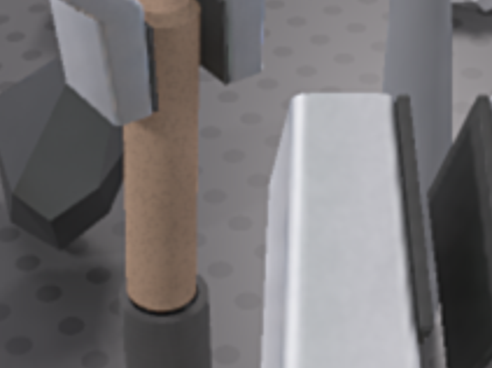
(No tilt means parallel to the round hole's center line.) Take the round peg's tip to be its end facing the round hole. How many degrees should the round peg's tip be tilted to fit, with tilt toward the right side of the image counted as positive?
3°
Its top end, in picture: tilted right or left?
right
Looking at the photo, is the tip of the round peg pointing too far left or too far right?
It's pointing too far left.
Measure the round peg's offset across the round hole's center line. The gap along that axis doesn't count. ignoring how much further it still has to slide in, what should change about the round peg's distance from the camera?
make it farther
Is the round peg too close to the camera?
Yes.
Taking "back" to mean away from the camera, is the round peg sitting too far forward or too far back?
too far forward
